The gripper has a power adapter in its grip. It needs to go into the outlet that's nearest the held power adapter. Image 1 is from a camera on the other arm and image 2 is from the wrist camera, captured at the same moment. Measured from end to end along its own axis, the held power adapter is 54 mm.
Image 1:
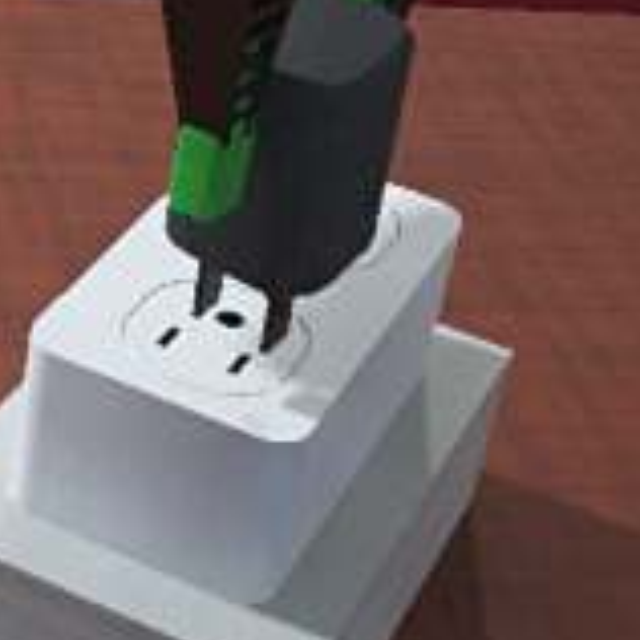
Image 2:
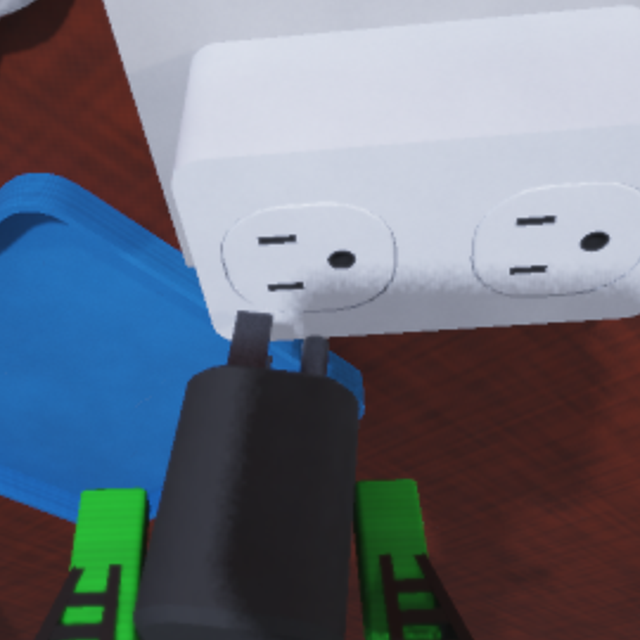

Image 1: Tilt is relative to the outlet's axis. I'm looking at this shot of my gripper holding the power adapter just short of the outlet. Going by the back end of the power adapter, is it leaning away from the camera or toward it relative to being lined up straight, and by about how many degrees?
Toward the camera, 6.0°
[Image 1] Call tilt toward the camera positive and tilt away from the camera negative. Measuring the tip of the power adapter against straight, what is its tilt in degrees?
-6.0°
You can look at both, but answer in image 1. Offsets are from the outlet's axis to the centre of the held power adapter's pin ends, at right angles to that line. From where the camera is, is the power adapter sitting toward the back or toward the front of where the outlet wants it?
front
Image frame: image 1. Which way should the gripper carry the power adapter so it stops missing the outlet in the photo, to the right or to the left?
It should carry it to the left.
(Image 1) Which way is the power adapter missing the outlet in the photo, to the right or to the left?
It's missing it to the right.
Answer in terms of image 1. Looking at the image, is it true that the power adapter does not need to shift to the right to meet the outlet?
Yes
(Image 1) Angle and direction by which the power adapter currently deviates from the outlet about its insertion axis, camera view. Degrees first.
8.3° clockwise
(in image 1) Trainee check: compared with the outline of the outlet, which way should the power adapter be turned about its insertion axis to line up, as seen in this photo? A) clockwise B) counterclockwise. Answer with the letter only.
B
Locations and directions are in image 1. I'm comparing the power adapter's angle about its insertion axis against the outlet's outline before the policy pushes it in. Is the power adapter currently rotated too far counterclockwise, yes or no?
No.
